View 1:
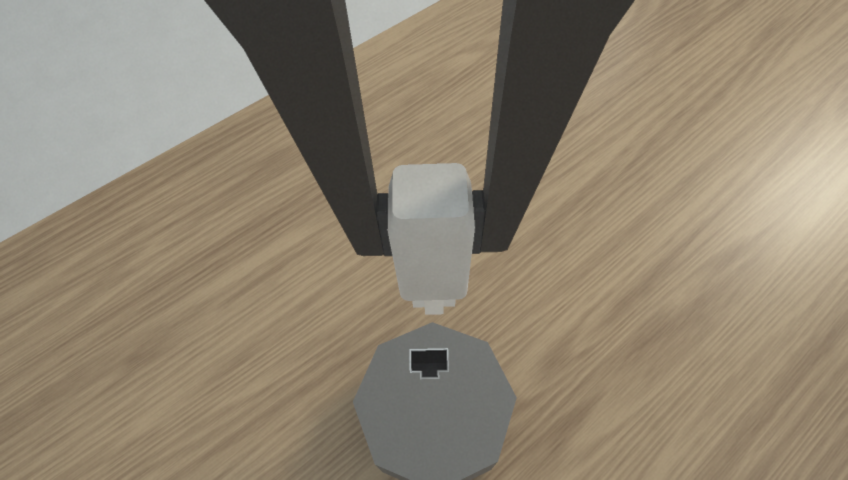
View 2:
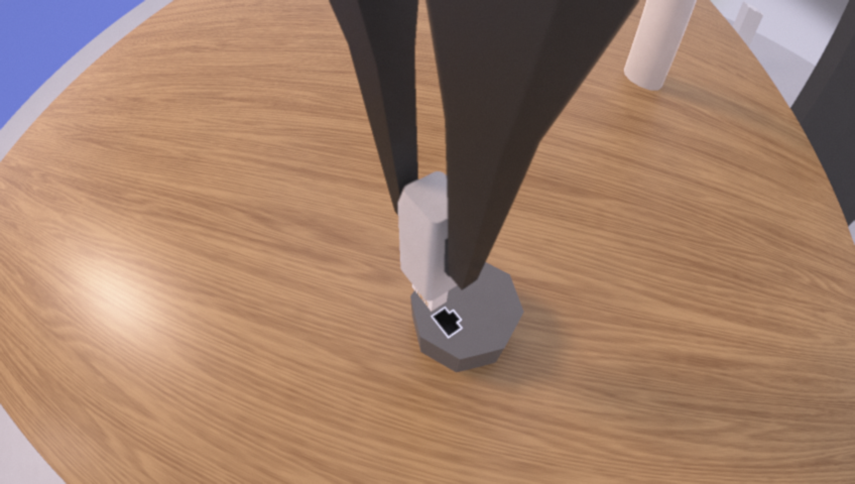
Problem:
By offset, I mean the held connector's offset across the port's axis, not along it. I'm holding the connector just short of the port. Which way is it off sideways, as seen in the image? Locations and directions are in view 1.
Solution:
Right.

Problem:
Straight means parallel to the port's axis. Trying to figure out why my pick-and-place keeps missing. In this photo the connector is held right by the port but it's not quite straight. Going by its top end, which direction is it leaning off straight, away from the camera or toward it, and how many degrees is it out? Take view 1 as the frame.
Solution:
Toward the camera, 2.2°

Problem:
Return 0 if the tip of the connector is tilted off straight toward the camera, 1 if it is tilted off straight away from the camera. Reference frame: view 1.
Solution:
1

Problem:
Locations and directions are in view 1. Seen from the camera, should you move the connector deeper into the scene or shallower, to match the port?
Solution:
Shallower

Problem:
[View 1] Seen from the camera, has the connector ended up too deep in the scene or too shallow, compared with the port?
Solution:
Too deep
